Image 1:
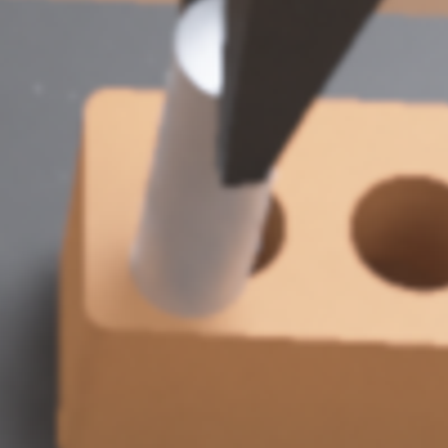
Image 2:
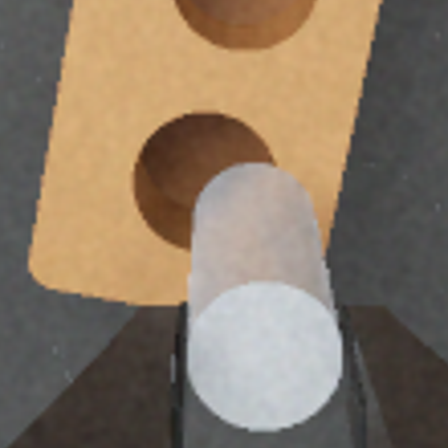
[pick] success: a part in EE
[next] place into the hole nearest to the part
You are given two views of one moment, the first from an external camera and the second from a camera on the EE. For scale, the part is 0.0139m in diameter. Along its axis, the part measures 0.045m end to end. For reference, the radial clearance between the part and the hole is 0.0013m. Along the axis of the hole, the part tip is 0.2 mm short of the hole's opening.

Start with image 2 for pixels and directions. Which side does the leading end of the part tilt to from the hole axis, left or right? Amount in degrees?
0 degrees

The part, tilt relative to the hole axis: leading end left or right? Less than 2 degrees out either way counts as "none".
none

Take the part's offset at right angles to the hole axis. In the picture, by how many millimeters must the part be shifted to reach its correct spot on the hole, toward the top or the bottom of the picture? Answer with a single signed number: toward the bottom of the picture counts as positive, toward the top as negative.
-4.5 mm

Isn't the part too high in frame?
No

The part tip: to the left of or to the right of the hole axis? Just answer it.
right

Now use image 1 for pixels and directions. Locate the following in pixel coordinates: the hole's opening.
[218, 223]

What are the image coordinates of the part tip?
[189, 267]

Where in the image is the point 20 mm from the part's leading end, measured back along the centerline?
[211, 173]

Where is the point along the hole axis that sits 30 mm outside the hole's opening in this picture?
[253, 76]

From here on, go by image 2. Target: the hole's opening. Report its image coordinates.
[205, 183]

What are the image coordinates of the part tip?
[254, 222]

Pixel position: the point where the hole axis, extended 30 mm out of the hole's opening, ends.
[202, 259]

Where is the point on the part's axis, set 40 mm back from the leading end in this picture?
[263, 339]

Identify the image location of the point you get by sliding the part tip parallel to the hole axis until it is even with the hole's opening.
[254, 222]

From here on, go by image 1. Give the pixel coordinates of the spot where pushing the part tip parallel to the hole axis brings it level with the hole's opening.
[189, 267]

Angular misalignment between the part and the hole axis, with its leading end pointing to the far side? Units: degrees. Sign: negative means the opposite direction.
0

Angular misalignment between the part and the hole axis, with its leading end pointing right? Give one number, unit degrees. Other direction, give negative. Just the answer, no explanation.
0
